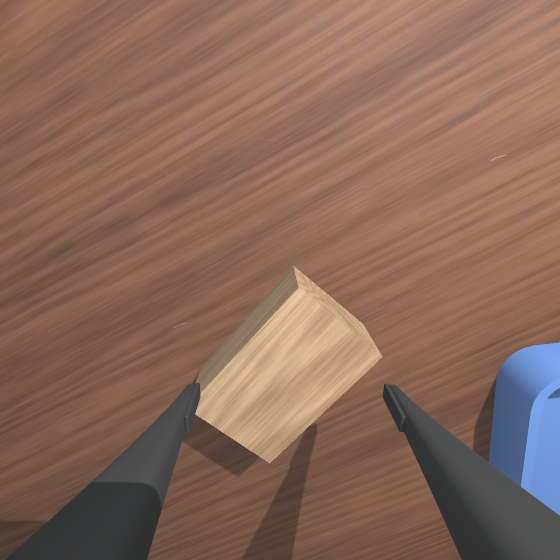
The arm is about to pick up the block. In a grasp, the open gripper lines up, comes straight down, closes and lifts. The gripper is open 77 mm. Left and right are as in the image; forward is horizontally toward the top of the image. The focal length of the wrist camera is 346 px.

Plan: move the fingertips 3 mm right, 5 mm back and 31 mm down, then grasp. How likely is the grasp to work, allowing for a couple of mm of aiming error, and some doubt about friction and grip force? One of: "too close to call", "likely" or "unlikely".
too close to call

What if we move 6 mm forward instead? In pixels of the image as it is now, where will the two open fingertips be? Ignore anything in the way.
(199, 376) and (384, 376)

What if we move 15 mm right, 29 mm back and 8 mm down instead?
(239, 431) and (403, 431)
